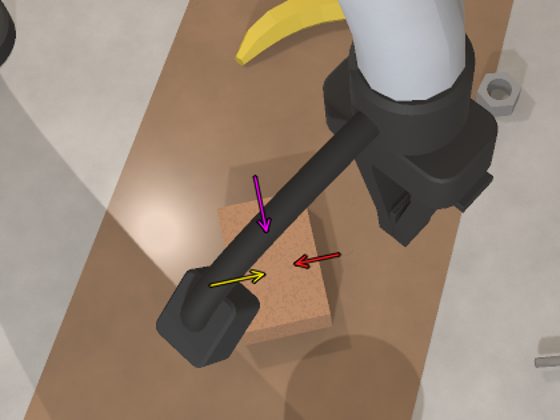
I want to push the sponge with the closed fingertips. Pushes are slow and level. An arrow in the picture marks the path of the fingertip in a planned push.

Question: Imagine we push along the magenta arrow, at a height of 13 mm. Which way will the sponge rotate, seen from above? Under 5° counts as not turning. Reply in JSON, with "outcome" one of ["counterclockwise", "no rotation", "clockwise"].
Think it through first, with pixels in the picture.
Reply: The push goes from [255, 176] to [266, 230].
In the picture, it goes mostly down.
The center of mass is at [274, 266].
The push's line passes through the center of mass.
Pushing down, through the center of mass, slides it with almost no turn.
Answer: {"outcome": "no rotation"}
